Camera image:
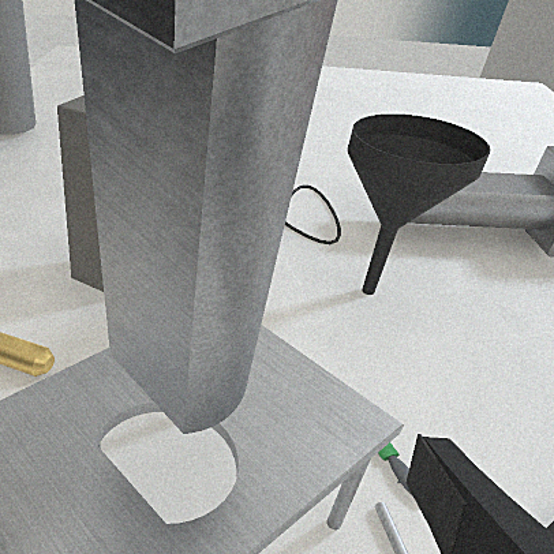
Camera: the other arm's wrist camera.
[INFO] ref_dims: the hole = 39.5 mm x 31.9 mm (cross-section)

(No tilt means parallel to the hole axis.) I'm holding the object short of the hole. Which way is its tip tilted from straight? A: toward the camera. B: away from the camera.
B

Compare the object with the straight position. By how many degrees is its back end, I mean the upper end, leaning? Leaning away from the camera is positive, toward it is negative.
-11.3°

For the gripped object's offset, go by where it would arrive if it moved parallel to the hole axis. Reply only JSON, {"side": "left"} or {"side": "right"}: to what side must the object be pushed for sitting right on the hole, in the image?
{"side": "left"}

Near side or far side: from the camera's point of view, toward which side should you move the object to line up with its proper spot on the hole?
Near side

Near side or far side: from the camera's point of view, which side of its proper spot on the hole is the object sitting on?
Far side

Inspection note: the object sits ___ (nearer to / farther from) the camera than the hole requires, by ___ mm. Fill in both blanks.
Farther from, 8.0 mm
